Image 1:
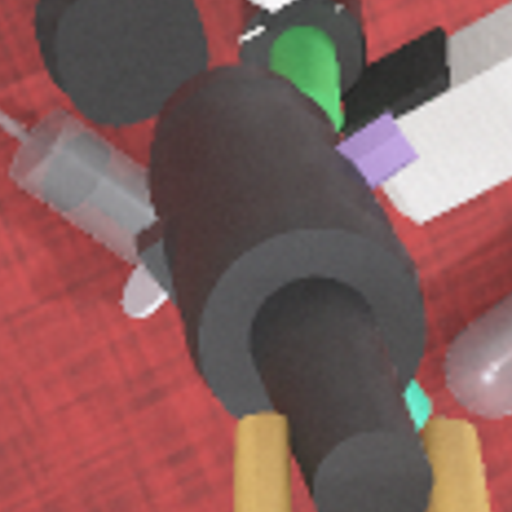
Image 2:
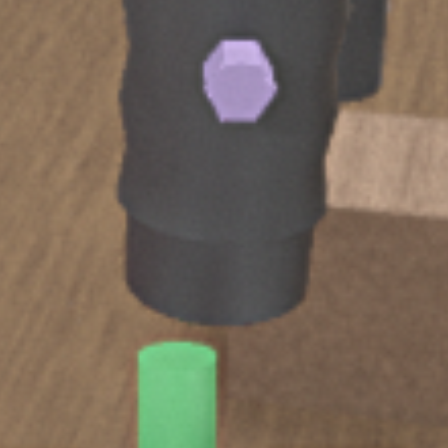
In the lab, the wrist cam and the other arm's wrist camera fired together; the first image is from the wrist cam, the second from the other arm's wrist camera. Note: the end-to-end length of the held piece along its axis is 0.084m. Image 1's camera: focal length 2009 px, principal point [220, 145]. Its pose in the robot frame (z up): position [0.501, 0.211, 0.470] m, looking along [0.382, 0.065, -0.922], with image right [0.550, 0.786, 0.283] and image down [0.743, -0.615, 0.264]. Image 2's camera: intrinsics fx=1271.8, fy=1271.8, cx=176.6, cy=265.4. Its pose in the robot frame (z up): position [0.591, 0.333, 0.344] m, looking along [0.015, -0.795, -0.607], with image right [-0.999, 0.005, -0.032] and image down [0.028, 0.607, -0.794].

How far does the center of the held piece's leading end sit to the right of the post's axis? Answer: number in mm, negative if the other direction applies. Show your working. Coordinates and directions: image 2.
Leading end at [215, 280], post at [177, 356]
Gap along the axis ≈ 5.8 mm
Pushed straight on, it lands at [215, 332]
Its miss has a component of 38.2 px to the right
Scale that way ≈ 9.58 px/mm
Offset = 38.2 / 9.58 = 4.0 mm
=> 4.0

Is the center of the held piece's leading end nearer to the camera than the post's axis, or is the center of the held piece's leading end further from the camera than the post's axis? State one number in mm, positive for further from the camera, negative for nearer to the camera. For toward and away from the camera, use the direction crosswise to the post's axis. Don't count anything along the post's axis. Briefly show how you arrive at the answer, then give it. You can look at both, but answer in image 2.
Image 2: leading end at [215, 280], post at [177, 356]
Image 1: leading end at [236, 145], post at [306, 121]
Let g be the gap along the axis, d the offset away from image 2's camera, and s the offset to the right in image 2
s ≈ 4.0 mm
In image 2 it looks 8.0 mm out along the axis: 0.93 g + 0.37 d - 0.01 s = 8.0
In image 1 it looks -8.1 mm across the axis (right is positive): -0.87 d - 0.49 s = -8.1
Solving: g = 5.8 mm, d = 7.1 mm
=> 7.1

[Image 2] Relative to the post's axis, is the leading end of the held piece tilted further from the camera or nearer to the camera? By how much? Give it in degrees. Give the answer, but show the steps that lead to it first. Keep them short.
If it were straight, the held piece would be seen about 72° from end-on
It's seen about 61° from end-on
Its back end leans 72 - 61 = 11° nearer to the camera, so its leading end points further from the camera
=> 11 degrees further
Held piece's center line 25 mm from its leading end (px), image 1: [265, 219]
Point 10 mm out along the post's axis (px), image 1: [308, 159]
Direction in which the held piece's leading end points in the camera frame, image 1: [-0.11, -0.30, 0.95]
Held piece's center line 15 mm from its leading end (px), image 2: [225, 149]
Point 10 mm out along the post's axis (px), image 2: [177, 262]
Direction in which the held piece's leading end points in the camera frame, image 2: [-0.05, 0.88, 0.47]
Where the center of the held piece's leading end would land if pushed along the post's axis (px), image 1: [236, 124]

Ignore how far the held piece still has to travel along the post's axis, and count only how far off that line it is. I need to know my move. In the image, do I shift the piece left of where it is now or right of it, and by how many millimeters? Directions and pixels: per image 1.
Right of it, 8.1 mm

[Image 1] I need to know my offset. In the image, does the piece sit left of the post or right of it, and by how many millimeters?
Left of it, 8.1 mm
